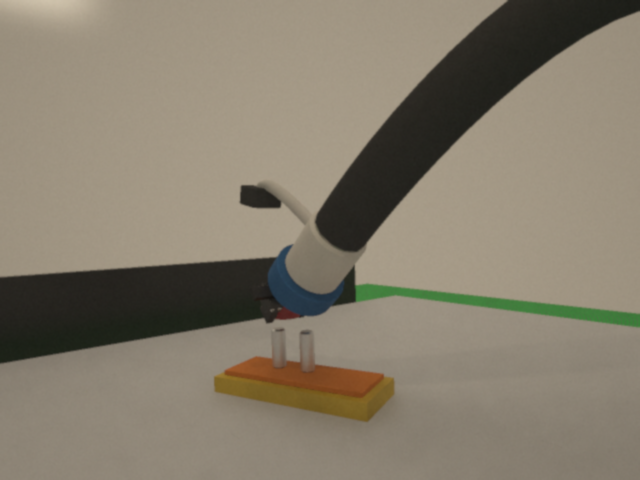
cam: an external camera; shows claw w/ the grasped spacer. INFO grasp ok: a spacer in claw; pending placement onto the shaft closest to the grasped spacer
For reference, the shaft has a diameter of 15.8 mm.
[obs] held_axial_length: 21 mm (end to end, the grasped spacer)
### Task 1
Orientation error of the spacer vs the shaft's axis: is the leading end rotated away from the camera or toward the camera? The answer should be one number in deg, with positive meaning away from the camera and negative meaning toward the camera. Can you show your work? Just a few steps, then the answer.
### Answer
If it were straight, the spacer would be seen about 79° from end-on
It's seen about 77° from end-on
Its tail end leans 79 - 77 = 2° toward the camera, so its leading end points away from the camera
So: 2

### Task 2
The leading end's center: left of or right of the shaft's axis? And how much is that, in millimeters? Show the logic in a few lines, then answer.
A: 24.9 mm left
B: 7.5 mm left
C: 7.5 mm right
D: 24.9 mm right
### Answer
Leading end at x=284, y=316, shaft at x=278, y=328
Gap along the axis ≈ 11.2 mm
Pushed straight on, it lands at x=285, y=326
Its miss has a component of 6.8 px right
Scale that way ≈ 0.91 px/mm
Offset = 6.8 / 0.91 = 7.5 mm
So: C

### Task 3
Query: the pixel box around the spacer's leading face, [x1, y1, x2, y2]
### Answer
[269, 313, 299, 319]

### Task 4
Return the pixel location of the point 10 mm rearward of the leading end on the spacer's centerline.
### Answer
x=284, y=307

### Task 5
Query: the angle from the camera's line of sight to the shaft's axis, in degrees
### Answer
77°

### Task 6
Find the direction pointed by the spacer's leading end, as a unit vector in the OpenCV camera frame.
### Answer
[0.01, 1.00, 0.06]

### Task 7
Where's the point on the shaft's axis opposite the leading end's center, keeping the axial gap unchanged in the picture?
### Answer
x=278, y=318
